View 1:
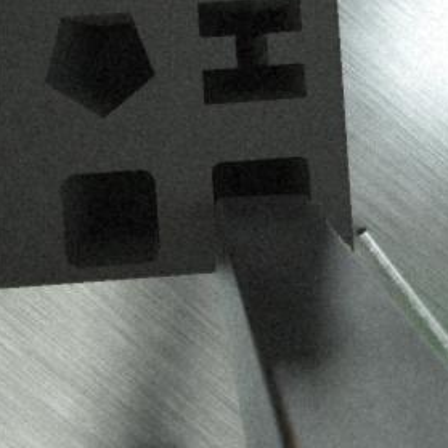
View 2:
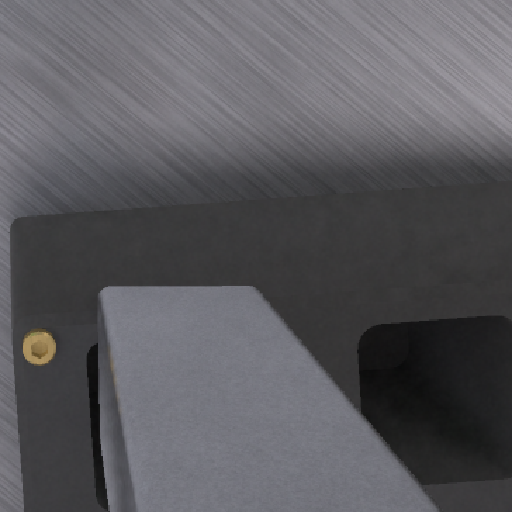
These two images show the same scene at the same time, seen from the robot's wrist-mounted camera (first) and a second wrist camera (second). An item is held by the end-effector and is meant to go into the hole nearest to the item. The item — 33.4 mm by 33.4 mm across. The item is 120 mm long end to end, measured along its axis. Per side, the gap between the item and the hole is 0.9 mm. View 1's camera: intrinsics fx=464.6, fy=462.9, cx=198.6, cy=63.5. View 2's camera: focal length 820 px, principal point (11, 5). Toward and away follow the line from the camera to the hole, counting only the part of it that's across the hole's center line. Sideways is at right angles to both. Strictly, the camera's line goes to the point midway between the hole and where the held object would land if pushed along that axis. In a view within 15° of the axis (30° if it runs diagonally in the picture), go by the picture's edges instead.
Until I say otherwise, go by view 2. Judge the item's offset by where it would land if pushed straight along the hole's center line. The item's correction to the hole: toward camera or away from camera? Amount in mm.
Away from camera, 10.4 mm.
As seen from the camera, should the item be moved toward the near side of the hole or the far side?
far
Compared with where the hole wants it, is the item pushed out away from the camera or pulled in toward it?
Pulled in
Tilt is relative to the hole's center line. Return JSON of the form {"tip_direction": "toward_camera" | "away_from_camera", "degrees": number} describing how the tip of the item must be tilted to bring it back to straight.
{"tip_direction": "toward_camera", "degrees": 4}
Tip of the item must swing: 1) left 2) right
1
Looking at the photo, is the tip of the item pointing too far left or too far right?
It's pointing too far right.
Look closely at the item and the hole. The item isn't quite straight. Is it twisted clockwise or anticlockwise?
clockwise
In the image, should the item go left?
Yes
